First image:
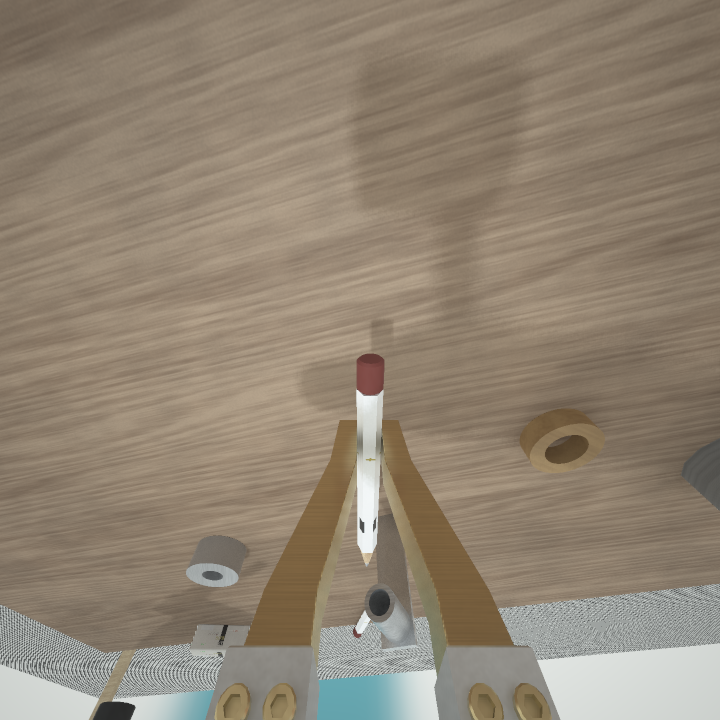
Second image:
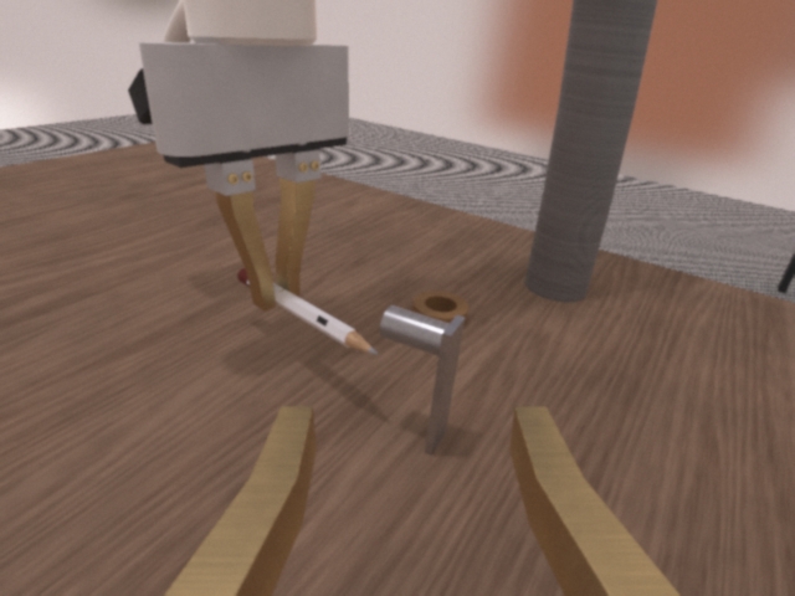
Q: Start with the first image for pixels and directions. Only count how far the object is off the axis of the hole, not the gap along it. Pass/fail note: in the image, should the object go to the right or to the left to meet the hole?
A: To the right
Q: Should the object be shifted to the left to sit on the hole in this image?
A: No
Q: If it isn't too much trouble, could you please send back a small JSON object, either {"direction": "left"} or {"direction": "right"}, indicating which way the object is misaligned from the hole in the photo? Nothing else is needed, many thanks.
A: {"direction": "left"}
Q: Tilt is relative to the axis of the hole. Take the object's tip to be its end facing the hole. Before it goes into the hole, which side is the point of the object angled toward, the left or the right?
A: It's angled toward the left.
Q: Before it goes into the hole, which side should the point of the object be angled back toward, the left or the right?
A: It should be angled back toward the right.
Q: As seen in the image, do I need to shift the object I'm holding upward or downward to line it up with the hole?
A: downward
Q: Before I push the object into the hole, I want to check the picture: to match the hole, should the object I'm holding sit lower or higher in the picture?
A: lower
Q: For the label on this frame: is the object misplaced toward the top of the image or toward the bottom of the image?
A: Top
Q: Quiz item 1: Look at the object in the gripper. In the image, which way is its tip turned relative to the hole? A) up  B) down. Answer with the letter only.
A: B
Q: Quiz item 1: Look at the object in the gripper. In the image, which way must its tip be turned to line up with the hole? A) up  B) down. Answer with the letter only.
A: A
